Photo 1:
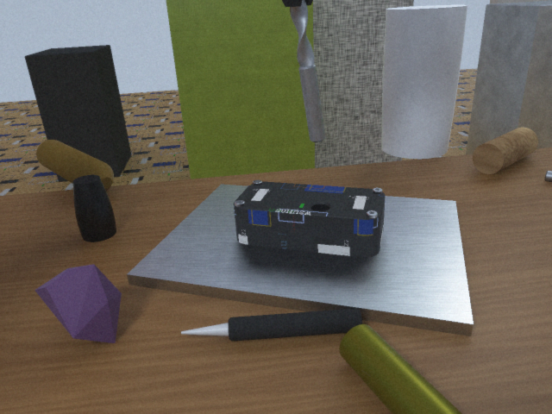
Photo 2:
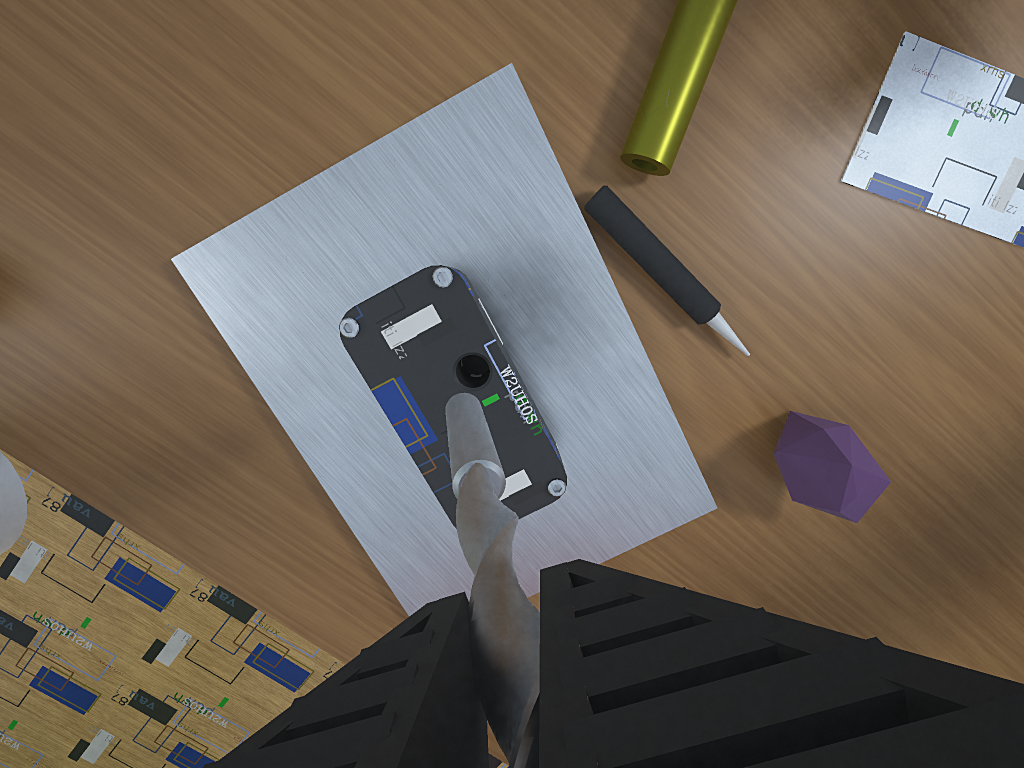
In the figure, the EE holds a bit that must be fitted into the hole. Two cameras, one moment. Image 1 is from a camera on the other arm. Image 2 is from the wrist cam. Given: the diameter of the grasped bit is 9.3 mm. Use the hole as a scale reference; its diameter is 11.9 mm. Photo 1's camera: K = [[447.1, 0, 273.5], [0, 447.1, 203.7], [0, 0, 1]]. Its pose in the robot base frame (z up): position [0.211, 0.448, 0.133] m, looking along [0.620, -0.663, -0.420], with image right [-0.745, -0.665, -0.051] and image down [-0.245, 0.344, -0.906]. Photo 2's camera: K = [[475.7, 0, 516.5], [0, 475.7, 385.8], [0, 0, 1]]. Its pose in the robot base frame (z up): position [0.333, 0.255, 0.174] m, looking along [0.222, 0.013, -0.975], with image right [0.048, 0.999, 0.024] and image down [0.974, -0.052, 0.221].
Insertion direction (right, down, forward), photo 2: [-0.02, -0.22, 0.97]
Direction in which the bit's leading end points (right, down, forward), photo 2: [-0.17, -0.26, 0.95]
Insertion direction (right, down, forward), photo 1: [0.05, 0.91, 0.42]
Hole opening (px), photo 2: (472, 372)
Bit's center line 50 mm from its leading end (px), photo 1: (305, 53)
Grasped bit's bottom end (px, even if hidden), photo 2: (463, 408)
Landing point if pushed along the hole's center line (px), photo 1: (318, 206)
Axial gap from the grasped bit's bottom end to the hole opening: 43.7 mm
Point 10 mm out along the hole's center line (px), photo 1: (320, 192)
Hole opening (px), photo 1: (320, 206)
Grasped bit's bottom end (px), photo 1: (317, 139)
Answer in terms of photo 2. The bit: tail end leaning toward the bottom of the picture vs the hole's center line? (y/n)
Yes
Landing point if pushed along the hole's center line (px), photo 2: (474, 375)
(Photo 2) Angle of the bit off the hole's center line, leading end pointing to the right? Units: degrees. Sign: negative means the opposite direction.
-9
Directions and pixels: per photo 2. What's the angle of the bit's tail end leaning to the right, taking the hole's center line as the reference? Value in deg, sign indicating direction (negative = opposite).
9
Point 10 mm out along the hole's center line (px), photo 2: (470, 377)
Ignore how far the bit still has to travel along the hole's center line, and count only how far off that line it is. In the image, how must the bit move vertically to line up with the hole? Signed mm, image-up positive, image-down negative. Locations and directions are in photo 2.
+1.2 mm
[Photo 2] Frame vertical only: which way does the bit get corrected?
Toward the top
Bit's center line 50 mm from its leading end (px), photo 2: (483, 504)
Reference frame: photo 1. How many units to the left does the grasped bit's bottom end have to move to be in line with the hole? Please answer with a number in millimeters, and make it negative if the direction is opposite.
-1.2
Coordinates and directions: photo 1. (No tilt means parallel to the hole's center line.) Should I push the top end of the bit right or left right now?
Right
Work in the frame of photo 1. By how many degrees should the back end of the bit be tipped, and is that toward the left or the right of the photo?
7°, toward the right.
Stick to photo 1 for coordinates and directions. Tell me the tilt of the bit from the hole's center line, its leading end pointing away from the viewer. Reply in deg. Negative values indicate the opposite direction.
5
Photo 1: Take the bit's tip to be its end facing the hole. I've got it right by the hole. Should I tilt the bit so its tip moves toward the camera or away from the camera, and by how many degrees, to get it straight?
Tip toward the camera, 5°
